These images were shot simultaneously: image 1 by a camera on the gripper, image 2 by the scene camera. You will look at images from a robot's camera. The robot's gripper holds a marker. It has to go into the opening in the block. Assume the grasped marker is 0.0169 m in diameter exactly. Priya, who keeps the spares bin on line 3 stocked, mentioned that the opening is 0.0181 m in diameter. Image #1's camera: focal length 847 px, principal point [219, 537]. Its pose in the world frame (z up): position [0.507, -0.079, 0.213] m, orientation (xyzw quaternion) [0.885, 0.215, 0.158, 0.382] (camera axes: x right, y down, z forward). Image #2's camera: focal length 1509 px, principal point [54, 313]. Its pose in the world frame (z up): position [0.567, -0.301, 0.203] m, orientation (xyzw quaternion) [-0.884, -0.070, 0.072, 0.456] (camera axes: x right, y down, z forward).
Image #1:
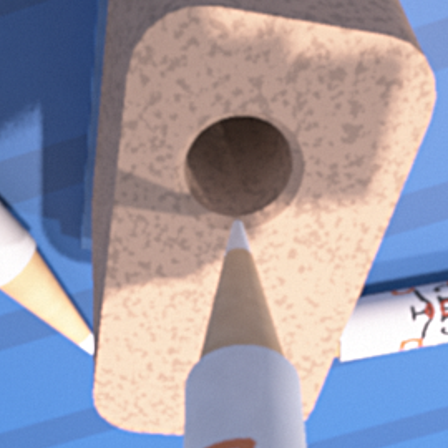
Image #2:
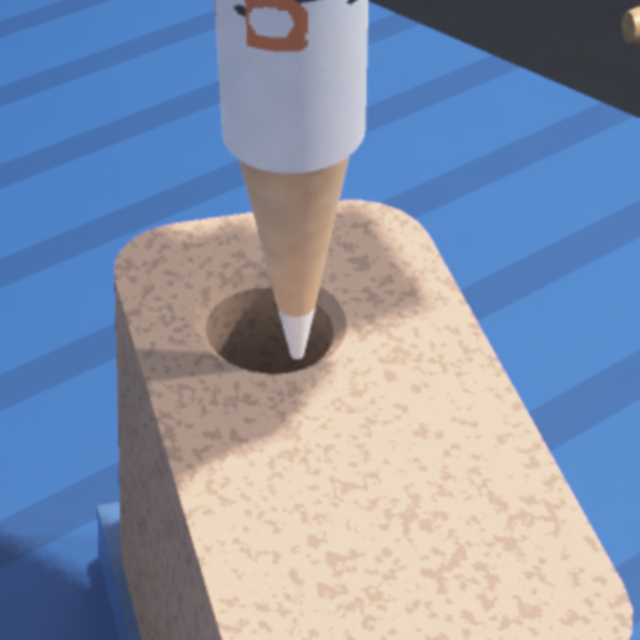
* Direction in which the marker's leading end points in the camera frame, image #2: [0.12, 0.71, 0.69]
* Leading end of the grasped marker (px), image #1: [237, 224]
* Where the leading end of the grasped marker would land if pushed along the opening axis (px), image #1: [236, 220]
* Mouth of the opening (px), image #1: [239, 174]
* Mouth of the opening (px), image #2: [270, 321]
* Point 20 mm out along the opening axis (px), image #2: [278, 210]
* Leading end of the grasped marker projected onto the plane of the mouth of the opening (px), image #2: [296, 360]

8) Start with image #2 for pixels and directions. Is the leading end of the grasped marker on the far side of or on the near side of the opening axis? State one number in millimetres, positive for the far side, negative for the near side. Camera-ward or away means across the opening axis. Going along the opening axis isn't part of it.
-7.6
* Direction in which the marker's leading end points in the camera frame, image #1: [-0.01, -0.82, 0.57]

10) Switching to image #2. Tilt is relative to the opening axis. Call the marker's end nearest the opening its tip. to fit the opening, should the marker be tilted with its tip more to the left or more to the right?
left
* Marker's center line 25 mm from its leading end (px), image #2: [294, 216]

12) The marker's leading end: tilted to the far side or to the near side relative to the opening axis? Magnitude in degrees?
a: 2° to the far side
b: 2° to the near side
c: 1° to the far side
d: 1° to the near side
a
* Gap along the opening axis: 1.1 mm
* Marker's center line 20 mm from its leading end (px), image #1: [239, 302]
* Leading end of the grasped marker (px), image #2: [297, 354]
